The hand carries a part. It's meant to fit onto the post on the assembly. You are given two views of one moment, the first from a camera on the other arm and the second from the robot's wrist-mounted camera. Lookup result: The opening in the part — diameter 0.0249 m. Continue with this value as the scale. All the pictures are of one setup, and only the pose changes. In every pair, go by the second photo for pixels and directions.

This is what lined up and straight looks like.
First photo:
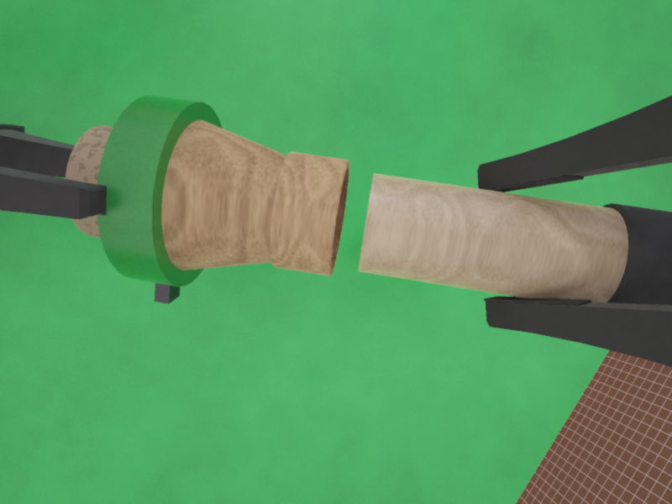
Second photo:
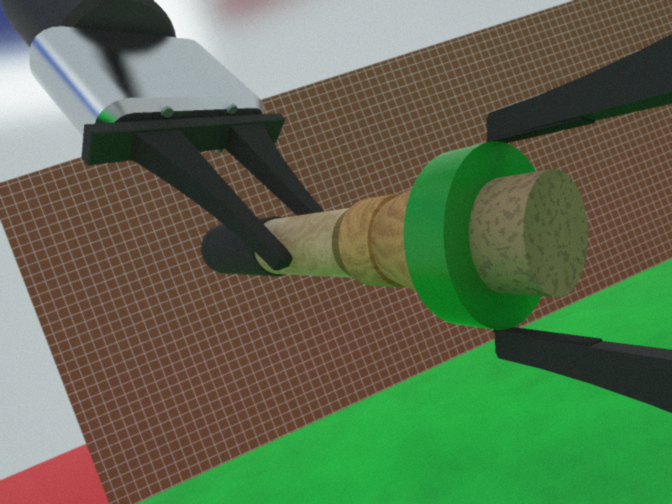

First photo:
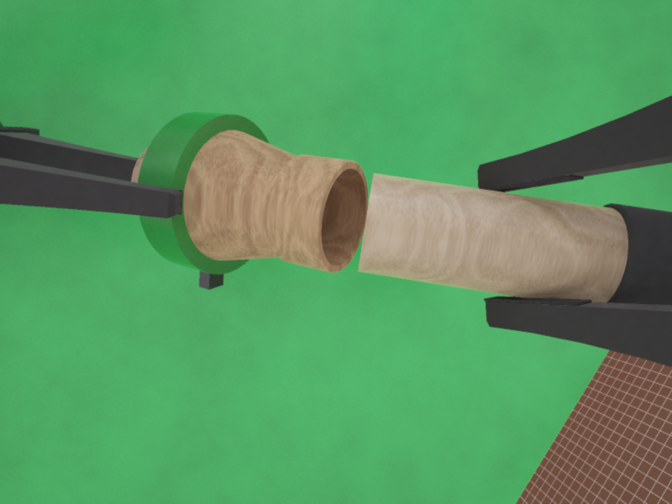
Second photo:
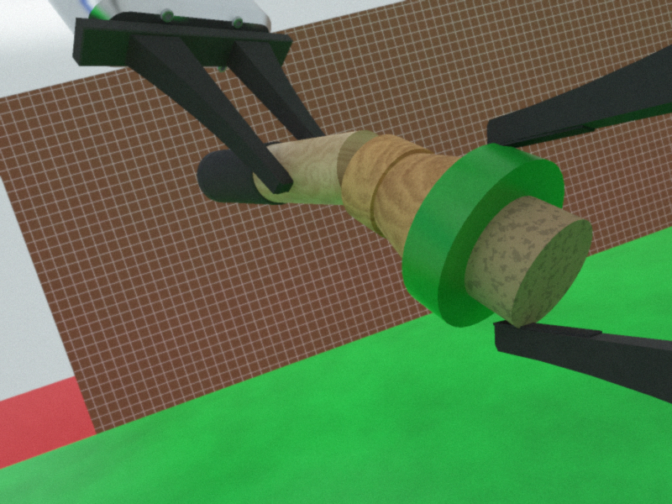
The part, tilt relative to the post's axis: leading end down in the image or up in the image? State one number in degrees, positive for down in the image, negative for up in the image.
-22
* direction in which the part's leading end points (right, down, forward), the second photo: [-0.58, -0.47, 0.67]

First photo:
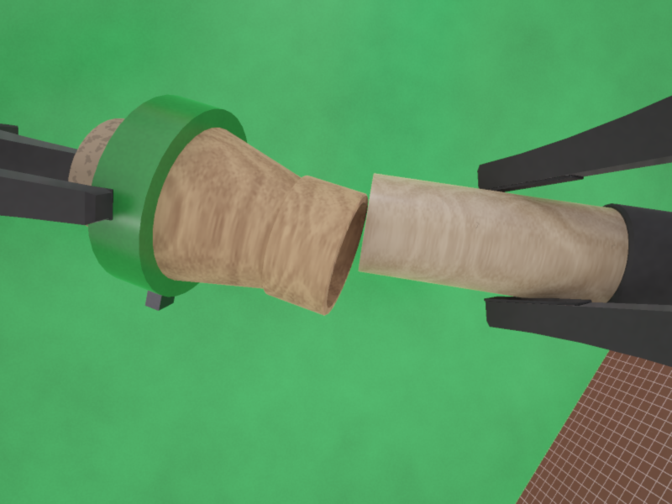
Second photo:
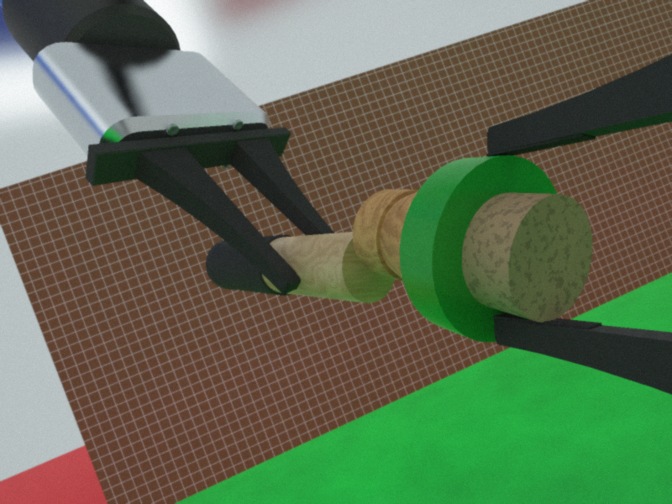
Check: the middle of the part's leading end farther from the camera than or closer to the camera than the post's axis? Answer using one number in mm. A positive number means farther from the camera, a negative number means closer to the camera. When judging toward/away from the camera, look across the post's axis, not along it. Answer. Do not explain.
6
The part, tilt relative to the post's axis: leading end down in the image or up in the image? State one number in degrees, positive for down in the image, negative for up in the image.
-8
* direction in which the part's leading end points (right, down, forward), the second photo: [-0.48, -0.13, 0.87]

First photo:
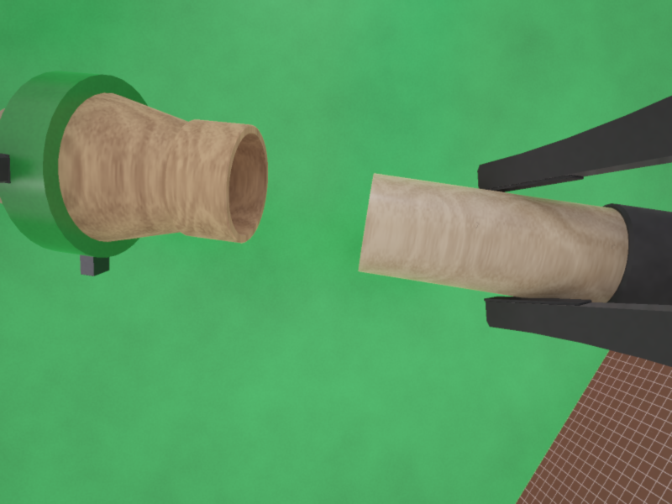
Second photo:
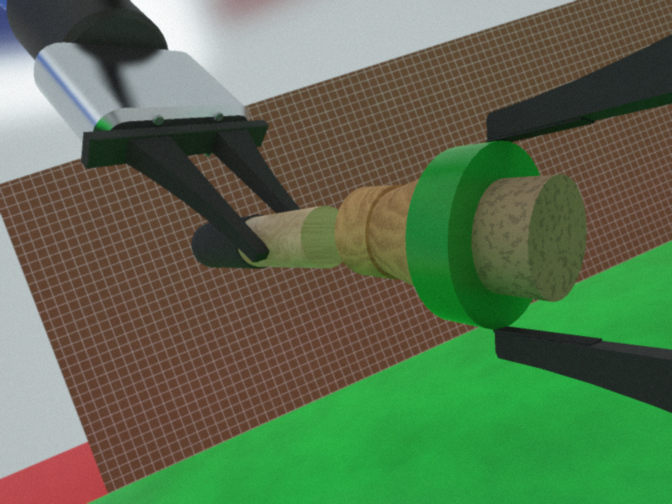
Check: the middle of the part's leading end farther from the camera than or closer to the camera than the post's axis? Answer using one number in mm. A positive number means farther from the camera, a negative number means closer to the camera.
-5
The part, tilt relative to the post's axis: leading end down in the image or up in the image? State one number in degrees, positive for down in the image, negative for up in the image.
-5
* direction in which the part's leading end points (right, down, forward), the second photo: [-0.64, -0.06, 0.77]
